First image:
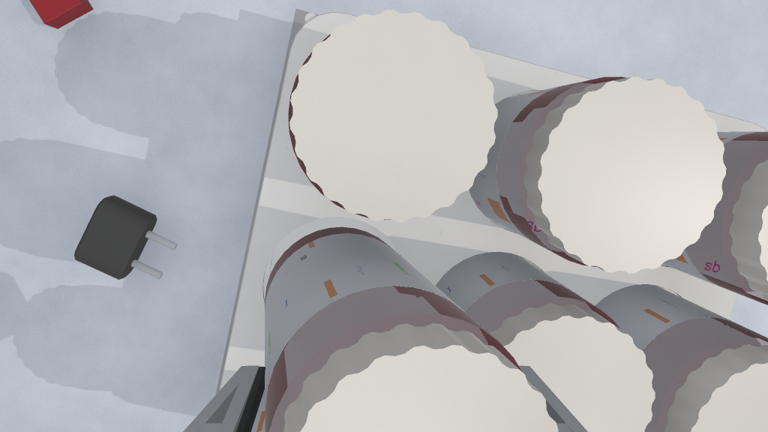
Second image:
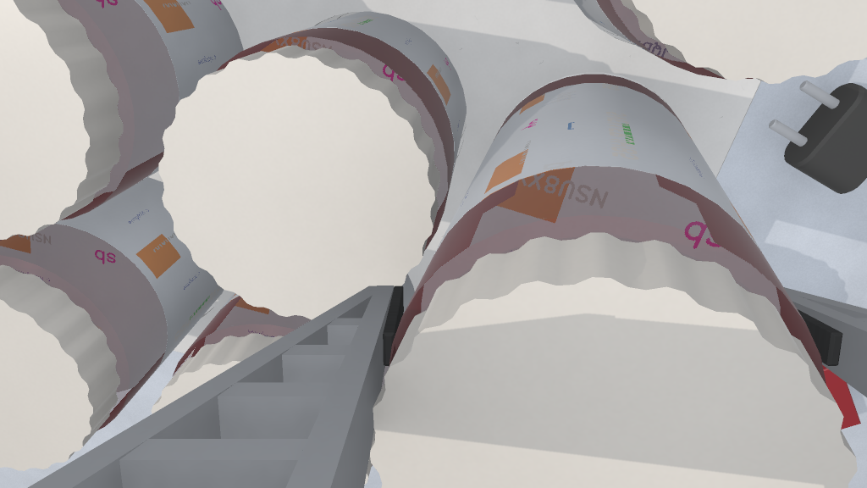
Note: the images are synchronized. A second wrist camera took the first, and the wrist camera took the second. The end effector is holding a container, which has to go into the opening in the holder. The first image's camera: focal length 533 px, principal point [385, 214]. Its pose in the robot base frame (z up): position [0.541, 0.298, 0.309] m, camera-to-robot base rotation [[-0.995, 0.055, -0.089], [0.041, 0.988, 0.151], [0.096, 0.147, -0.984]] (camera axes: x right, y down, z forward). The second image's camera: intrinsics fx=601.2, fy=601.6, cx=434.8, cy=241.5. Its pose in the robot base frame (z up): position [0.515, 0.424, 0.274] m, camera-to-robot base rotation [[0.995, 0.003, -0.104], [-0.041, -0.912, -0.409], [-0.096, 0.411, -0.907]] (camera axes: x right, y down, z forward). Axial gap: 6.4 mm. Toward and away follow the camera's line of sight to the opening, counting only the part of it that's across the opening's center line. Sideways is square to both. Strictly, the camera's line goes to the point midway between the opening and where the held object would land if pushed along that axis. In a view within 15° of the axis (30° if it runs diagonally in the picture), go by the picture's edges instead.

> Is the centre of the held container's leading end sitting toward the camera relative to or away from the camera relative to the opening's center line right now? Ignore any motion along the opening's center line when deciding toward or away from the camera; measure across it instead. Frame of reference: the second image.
Toward
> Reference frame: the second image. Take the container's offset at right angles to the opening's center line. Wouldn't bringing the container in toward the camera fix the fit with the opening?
No
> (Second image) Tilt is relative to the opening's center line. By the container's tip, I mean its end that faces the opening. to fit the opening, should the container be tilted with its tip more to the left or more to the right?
left
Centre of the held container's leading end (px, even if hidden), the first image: [338, 297]
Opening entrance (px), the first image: [336, 288]
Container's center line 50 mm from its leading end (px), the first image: [358, 340]
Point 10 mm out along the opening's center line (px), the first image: [336, 295]
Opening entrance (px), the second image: [585, 172]
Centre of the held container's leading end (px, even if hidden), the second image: [586, 172]
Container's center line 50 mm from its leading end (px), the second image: [587, 237]
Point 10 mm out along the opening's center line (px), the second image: [590, 182]
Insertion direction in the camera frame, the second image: [0.10, -0.41, 0.91]
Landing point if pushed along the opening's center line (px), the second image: [583, 166]
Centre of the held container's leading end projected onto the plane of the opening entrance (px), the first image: [338, 292]
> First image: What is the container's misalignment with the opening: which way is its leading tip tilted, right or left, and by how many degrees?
Left, 7 degrees
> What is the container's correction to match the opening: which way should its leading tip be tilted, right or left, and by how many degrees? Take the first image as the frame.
Right, 7 degrees
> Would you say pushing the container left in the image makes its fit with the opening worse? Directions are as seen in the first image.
No
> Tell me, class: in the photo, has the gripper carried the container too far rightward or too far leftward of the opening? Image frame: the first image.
It has carried it too far rightward.
